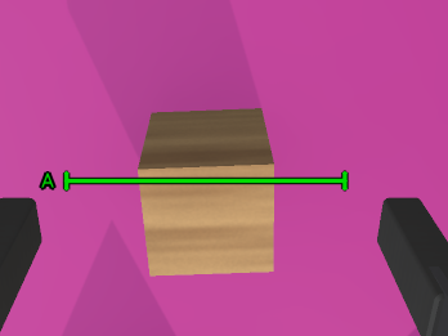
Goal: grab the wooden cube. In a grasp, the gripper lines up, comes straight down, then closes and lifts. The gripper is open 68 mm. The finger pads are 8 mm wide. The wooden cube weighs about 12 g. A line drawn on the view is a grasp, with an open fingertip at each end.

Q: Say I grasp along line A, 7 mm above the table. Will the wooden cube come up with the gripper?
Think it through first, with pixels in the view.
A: Open fingertips: (66, 180) and (344, 180)
Way in: clear.
The fingers overlap it by 20 mm from their tips.
Width at the pads: 26 mm
Once gripped, the pads press on it head-on.
Weight: about 12 g
Center of mass: (208, 187), 2 mm horizontally from the middle of where it's gripped
The pads can hold that.
Answer: Yes
